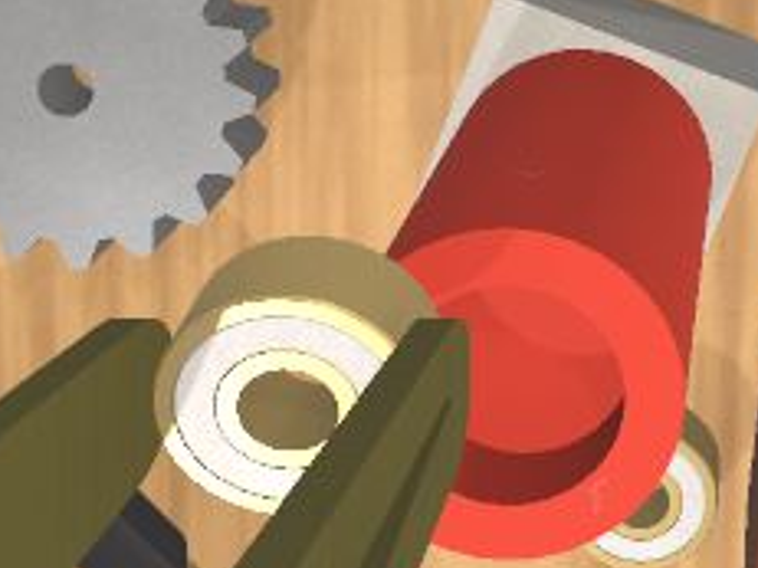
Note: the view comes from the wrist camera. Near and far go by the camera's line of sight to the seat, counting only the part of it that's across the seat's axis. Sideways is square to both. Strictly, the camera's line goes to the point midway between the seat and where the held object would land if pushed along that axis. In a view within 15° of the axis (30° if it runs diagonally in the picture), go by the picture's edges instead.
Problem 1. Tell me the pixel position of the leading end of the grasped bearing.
[317, 343]
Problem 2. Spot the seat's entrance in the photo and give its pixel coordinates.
[507, 396]
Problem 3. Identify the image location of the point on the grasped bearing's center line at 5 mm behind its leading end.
[299, 384]
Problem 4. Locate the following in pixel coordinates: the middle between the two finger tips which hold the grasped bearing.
[303, 369]
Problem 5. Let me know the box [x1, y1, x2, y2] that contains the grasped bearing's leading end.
[190, 235, 443, 445]
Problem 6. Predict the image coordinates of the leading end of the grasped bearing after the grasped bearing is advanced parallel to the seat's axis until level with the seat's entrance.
[349, 290]
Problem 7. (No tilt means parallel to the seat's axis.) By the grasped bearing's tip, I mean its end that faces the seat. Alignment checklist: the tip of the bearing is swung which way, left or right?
left
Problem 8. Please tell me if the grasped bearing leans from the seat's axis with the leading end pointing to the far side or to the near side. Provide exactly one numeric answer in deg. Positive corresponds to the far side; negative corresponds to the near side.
-7.8
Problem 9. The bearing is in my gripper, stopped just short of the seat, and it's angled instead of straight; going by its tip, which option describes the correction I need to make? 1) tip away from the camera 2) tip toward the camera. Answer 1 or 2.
1
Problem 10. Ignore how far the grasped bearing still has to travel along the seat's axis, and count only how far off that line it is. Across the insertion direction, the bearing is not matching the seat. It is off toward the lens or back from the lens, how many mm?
Toward the lens, 3.9 mm.
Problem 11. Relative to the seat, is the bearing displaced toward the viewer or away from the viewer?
Toward the viewer
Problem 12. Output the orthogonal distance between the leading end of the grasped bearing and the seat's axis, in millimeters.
19.1
